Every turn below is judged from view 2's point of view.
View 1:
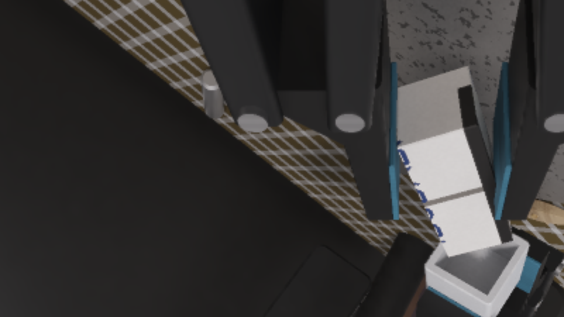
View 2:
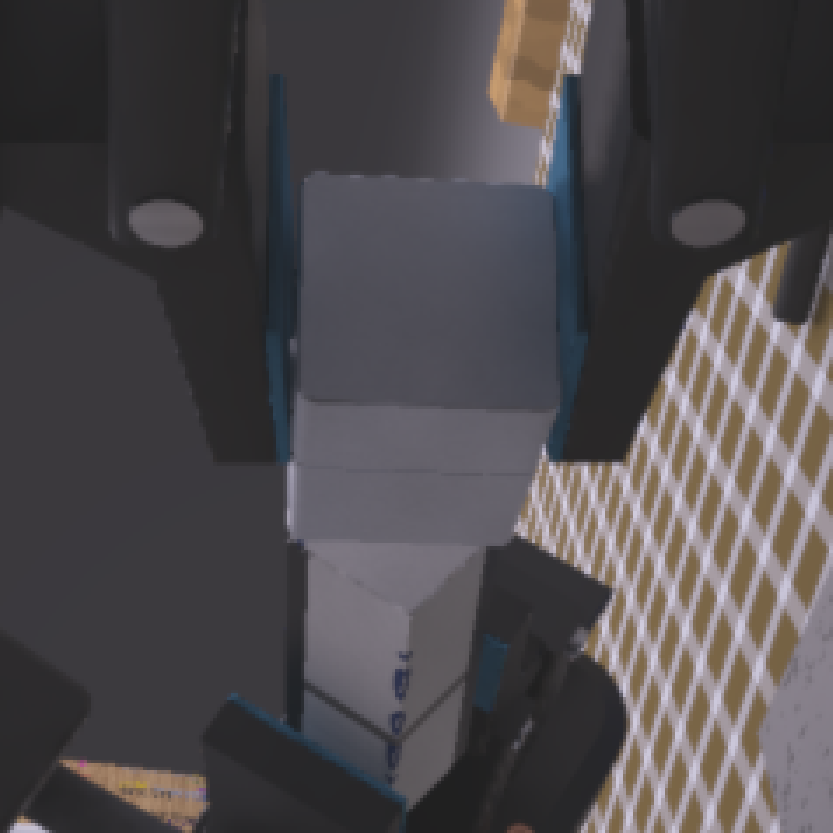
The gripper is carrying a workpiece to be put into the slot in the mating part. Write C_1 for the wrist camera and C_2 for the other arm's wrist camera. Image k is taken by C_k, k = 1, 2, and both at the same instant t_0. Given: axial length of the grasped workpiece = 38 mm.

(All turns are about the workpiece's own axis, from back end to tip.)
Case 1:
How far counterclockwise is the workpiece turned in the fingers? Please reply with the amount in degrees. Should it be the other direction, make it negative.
-5

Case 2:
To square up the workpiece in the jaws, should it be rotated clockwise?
no
